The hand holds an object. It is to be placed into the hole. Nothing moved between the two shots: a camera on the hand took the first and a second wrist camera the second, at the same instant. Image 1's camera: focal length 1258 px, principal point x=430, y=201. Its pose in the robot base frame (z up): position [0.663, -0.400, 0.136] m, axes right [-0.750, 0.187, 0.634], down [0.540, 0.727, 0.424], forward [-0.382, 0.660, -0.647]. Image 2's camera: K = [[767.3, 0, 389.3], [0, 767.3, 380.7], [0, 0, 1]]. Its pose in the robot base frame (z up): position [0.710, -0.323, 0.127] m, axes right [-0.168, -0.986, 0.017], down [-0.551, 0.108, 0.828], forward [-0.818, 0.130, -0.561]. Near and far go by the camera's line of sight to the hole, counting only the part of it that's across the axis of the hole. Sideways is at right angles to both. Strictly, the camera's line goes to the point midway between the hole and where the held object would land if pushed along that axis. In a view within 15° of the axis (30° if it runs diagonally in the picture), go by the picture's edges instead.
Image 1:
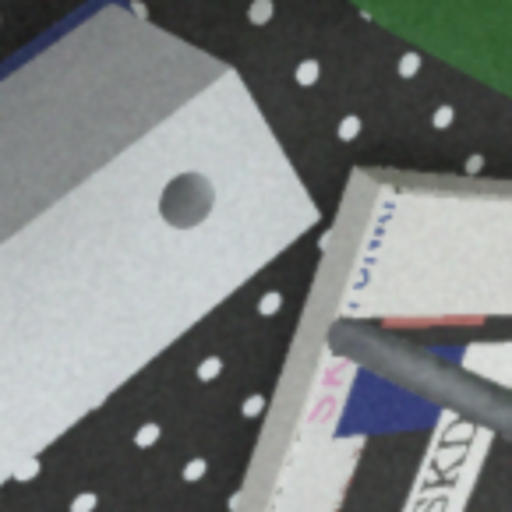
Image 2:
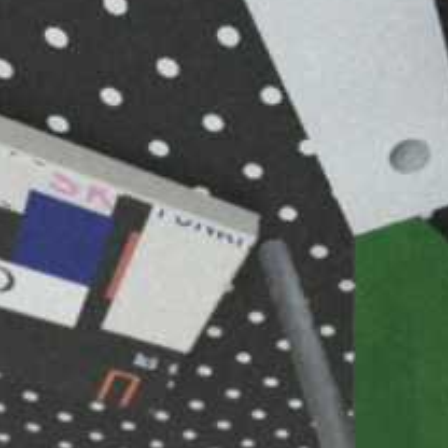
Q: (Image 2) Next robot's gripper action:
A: Tilt the object's back end 10.1 deg to the left and 2.2 deg toward the viewer, pivoting on its tip. Shift the object 24.5 mm to the right and 11.6 mm toward the viewer. Then slide it straight in.
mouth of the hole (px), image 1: x=187, y=200
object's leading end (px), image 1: x=343, y=334
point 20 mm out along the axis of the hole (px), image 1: x=278, y=267
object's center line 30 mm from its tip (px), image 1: x=495, y=407
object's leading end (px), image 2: x=272, y=250
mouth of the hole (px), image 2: x=409, y=156
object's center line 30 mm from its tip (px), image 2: x=321, y=391
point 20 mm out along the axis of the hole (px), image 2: x=432, y=243
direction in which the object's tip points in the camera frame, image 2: [-0.32, -0.78, 0.54]
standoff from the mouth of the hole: 4.1 mm
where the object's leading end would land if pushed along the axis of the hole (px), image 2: x=271, y=234
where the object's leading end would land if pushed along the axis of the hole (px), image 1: x=325, y=321
